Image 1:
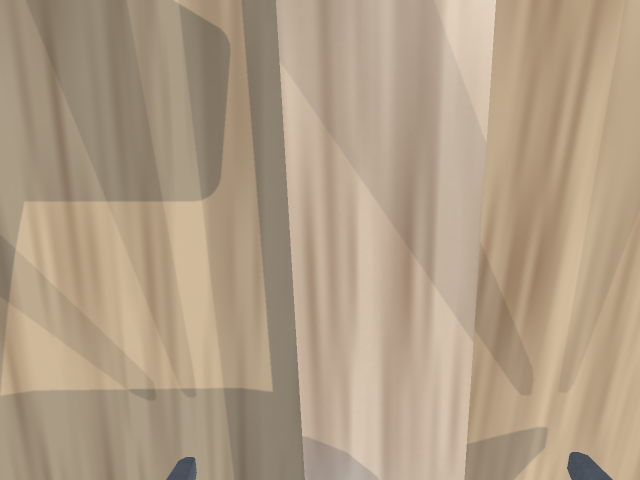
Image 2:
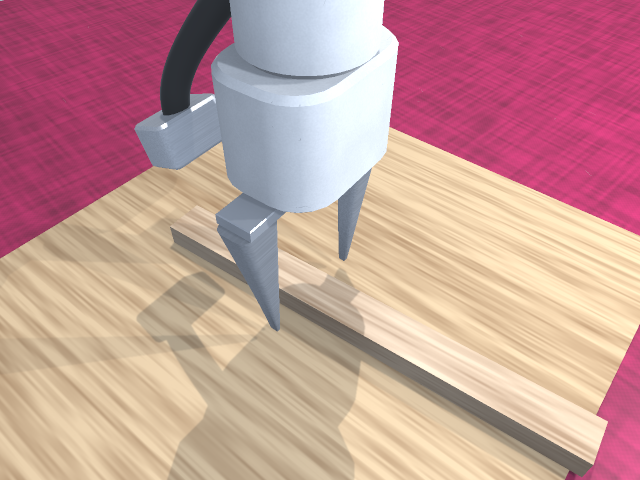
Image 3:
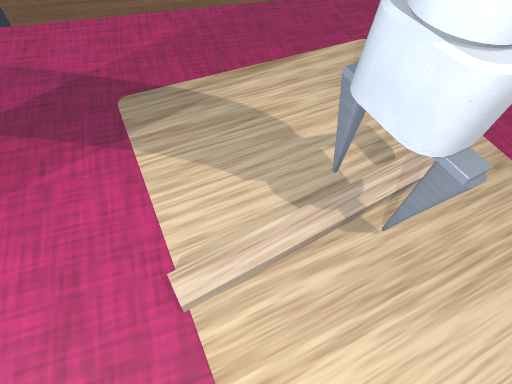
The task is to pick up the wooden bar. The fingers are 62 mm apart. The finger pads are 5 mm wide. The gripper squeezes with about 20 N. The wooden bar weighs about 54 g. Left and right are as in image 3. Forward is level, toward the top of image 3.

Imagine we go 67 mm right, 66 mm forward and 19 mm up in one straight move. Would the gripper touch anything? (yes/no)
no
